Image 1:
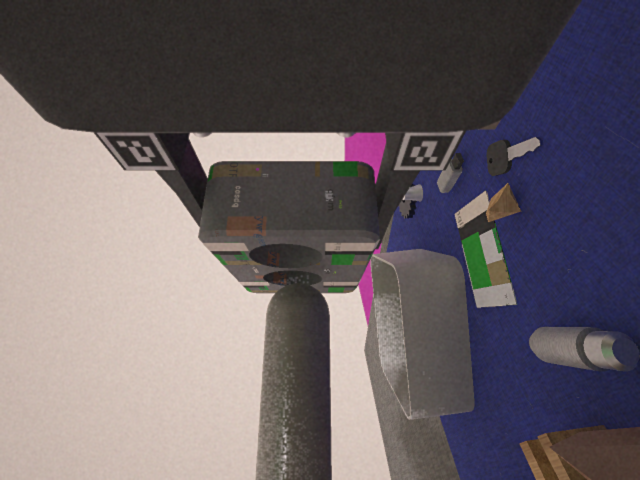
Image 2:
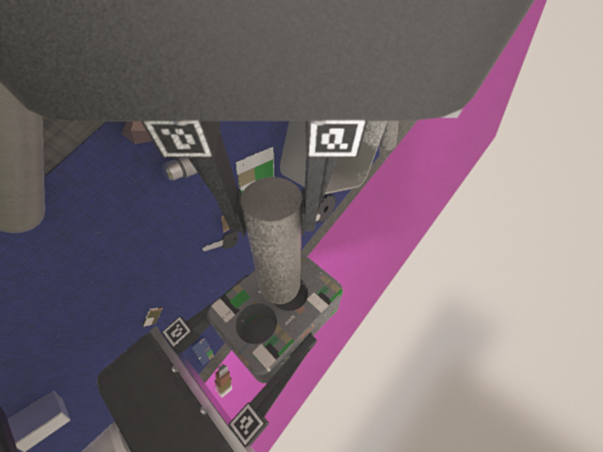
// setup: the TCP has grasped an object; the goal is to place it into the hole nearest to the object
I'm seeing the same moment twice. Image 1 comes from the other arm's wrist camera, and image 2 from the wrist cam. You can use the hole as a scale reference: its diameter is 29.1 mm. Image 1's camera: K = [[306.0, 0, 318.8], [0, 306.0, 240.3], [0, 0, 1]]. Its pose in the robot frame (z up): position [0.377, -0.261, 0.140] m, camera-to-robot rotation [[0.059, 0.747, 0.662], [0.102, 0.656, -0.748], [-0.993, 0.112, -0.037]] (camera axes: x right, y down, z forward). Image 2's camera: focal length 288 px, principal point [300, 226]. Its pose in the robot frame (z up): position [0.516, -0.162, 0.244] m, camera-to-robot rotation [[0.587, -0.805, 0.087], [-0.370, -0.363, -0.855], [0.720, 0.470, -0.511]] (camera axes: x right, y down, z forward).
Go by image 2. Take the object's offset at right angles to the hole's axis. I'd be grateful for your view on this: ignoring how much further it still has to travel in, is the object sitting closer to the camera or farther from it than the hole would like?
closer

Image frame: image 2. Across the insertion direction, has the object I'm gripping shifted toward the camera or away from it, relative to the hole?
It has shifted toward the camera.

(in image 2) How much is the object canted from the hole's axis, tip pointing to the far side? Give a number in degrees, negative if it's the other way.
0.0
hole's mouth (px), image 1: [292, 279]
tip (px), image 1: [298, 284]
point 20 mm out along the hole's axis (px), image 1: [291, 320]
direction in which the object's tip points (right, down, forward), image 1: [0.00, -0.92, 0.38]
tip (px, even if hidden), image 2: [280, 292]
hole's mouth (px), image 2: [289, 292]
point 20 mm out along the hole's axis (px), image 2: [288, 280]
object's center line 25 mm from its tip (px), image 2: [278, 275]
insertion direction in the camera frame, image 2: [-0.01, 0.62, 0.78]
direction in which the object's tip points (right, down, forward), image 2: [-0.01, 0.62, 0.78]
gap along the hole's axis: 4.2 mm
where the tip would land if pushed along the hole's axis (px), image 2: [280, 294]
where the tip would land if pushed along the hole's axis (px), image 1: [299, 275]

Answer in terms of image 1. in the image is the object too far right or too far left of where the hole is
too far right

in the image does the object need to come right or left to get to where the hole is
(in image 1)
left
